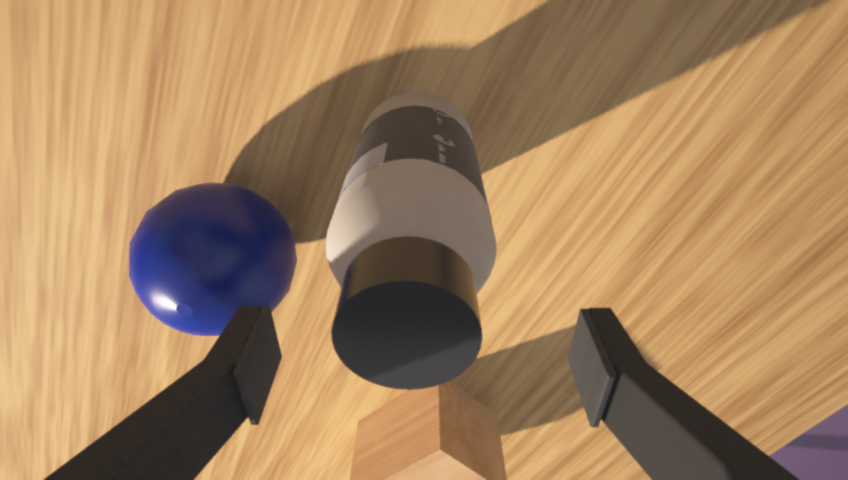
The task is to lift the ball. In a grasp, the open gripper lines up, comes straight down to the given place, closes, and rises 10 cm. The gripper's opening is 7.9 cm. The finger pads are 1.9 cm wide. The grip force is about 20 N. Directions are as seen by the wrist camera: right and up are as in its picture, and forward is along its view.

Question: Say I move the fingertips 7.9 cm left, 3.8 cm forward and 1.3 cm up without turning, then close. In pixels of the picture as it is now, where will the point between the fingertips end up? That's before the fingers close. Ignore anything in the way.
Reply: [198, 274]

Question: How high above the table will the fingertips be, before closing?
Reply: 2.6 cm

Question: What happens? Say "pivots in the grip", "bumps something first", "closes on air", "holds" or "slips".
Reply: holds

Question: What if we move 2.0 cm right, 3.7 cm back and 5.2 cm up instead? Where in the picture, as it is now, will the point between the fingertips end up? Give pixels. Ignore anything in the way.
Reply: [535, 92]

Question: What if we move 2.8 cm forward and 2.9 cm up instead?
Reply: [424, 228]

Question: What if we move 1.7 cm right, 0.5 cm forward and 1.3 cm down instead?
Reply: [485, 373]
